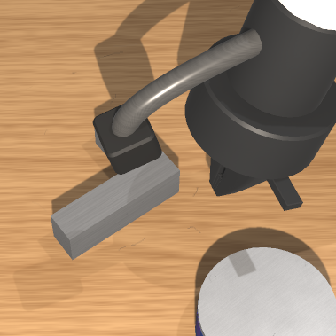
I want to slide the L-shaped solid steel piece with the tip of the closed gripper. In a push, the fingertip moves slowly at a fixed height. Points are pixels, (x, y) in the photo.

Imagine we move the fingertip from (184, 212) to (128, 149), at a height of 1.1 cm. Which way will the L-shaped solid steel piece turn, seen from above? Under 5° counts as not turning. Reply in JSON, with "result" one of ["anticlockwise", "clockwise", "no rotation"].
{"result": "anticlockwise"}
